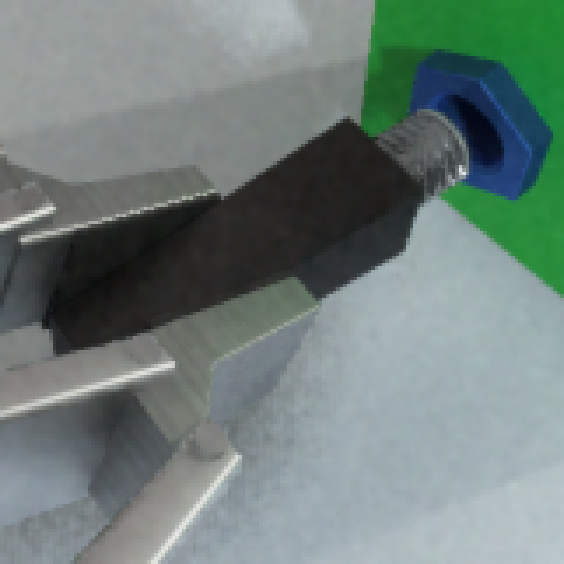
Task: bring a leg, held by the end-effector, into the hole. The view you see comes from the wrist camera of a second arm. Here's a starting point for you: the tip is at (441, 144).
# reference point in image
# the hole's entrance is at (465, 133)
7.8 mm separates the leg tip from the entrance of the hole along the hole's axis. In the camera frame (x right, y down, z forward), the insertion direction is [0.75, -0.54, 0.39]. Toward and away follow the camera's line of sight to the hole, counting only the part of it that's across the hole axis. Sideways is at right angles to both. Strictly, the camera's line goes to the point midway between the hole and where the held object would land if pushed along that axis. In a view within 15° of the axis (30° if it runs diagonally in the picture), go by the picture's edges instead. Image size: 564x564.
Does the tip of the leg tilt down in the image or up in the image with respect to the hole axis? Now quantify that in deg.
Down, 6 degrees
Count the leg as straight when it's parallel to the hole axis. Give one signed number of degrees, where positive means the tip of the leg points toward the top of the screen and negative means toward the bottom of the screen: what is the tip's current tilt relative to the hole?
-6
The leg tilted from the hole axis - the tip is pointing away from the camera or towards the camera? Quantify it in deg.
Away, 3 degrees
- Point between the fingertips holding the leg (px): (231, 277)
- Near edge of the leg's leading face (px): (458, 130)
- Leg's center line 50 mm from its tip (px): (229, 274)
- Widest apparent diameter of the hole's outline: 86 px
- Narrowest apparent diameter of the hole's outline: 46 px
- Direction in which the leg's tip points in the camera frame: [0.80, -0.43, 0.42]
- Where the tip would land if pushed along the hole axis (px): (468, 122)
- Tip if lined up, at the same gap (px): (438, 155)
